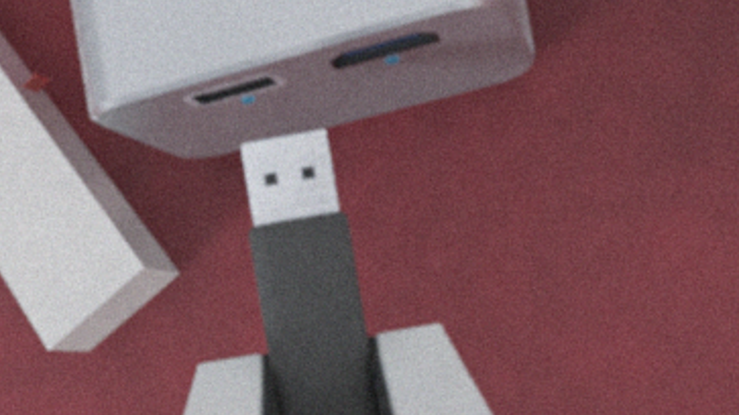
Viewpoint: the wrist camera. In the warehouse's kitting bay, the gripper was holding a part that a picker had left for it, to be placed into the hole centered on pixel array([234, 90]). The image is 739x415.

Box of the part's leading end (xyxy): [240, 128, 326, 151]
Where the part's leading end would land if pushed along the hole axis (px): (272, 69)
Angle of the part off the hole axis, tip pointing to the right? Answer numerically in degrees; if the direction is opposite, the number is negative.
0
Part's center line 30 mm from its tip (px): (318, 349)
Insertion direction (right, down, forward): [-0.16, -0.99, 0.00]
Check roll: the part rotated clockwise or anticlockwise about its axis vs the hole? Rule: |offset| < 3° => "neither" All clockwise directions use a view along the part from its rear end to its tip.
Clockwise
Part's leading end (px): (283, 139)
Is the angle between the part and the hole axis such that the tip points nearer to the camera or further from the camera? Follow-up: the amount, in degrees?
0°
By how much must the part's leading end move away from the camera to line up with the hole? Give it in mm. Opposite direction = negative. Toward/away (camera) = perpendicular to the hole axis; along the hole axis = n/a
+6.7
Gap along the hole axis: 10.1 mm
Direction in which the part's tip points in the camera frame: [-0.16, -0.99, 0.00]
